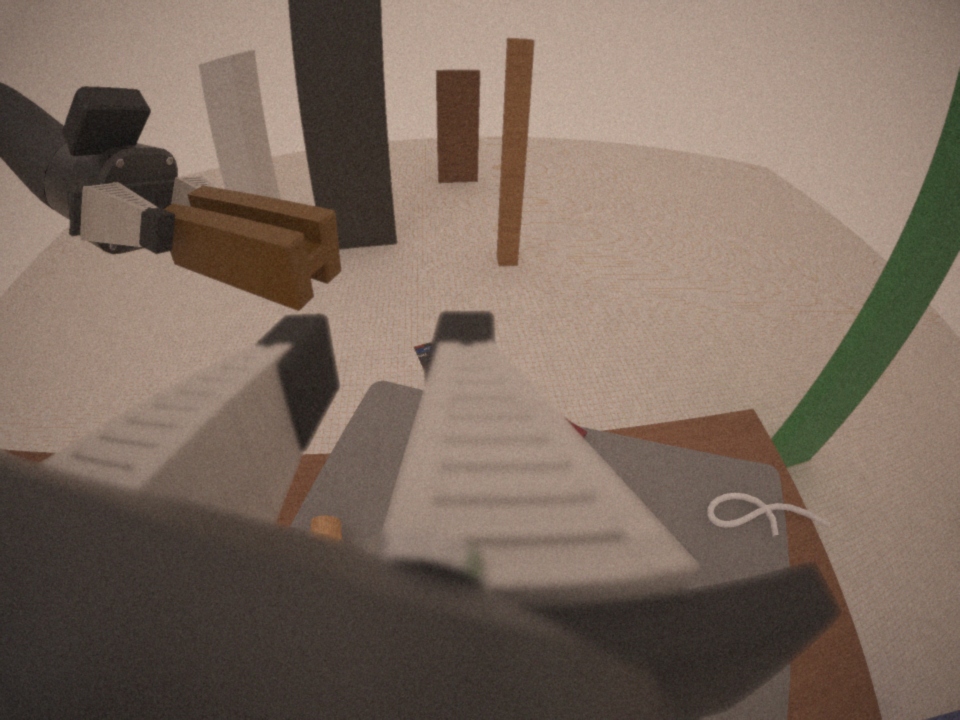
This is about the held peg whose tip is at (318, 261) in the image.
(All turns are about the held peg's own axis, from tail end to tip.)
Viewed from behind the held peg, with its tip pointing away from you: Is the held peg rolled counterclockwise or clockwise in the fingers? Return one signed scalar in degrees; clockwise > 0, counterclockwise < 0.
23
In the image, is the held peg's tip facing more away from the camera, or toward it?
Toward
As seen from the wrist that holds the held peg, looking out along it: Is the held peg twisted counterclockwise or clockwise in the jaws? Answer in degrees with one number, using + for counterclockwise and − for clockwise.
-23
